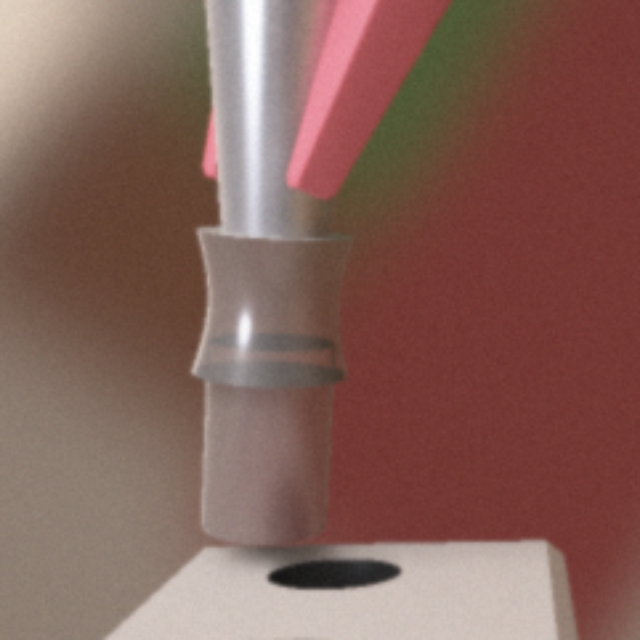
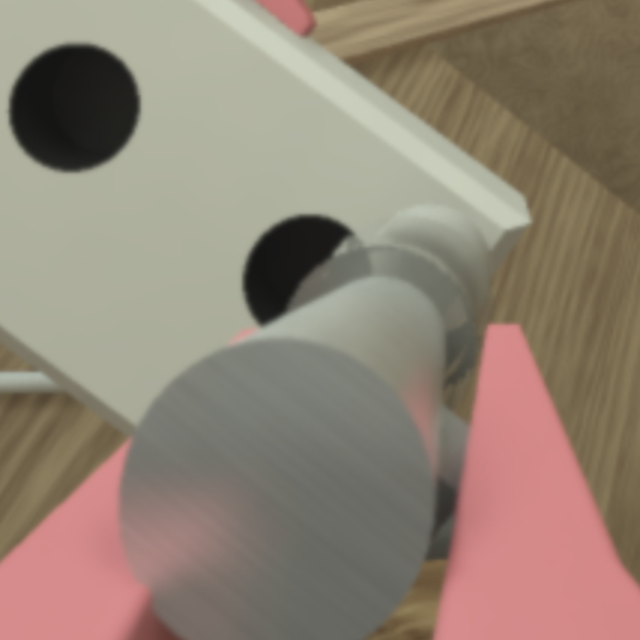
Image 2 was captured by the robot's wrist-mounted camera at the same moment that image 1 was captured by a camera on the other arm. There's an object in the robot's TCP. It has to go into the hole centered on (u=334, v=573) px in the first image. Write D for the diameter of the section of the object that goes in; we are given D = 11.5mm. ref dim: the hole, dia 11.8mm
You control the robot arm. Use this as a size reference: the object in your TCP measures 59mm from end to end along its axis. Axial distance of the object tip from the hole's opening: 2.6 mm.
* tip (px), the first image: (264, 527)
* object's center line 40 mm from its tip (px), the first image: (282, 101)
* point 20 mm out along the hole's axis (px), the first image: (332, 348)
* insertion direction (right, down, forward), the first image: [0.01, 1.00, 0.02]
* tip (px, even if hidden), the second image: (429, 267)
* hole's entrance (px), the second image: (307, 279)
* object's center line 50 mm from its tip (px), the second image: (313, 444)
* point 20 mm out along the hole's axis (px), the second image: (281, 331)
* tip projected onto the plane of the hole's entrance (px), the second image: (430, 262)
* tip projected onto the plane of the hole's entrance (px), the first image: (264, 554)

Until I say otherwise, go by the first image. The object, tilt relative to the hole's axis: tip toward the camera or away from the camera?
away

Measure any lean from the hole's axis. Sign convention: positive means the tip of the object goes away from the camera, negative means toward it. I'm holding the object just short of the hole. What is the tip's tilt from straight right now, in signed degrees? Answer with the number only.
6

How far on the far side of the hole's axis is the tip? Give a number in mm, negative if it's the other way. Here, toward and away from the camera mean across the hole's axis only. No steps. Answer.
9.3

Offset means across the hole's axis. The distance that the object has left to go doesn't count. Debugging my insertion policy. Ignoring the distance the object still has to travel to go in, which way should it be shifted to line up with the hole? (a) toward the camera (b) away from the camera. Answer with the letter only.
a

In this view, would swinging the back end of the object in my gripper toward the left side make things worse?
No

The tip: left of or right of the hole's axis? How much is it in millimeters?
left, 6.2 mm

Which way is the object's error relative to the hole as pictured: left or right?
Left
